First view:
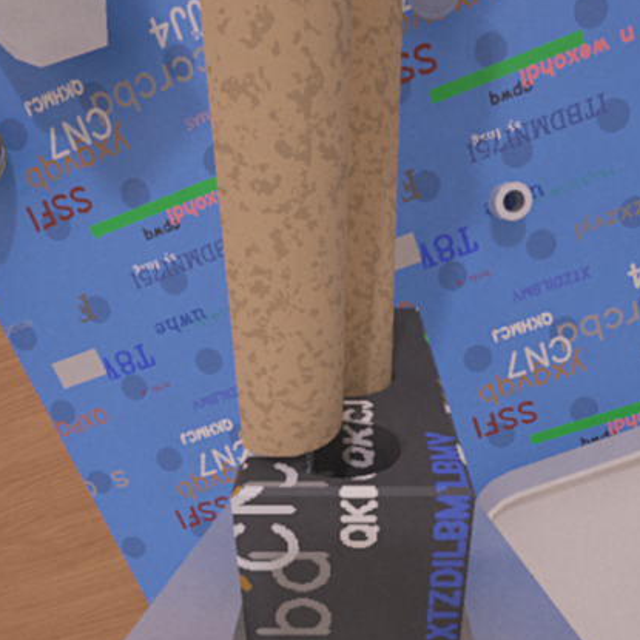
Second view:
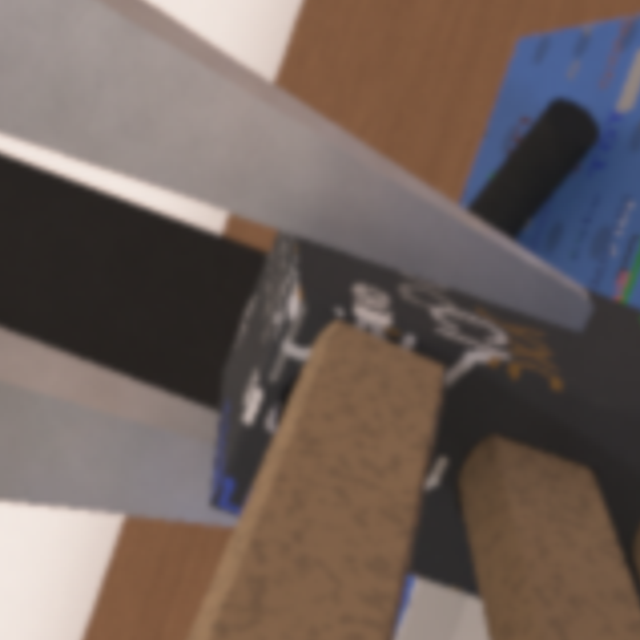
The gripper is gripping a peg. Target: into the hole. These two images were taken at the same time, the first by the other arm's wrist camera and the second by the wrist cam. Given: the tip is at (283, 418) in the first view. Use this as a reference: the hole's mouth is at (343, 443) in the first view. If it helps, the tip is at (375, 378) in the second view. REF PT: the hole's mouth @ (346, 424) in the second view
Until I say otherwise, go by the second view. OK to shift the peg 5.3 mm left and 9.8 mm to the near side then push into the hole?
Not yet. That move goes the wrong way. Tilt the peg's tail end 9° right and 2° to the far side, pivoting on its tip. Shift the peg 5.3 mm left and 9.8 mm to the far side. Then slide it straight in.
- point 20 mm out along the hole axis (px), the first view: (342, 345)
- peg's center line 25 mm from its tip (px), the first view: (278, 296)
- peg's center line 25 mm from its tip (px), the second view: (356, 441)
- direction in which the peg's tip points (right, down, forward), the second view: [0.16, -0.44, 0.88]
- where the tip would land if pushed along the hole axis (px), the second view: (374, 365)
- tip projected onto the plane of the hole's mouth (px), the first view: (285, 442)

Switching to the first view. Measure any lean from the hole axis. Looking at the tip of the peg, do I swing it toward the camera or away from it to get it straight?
Toward
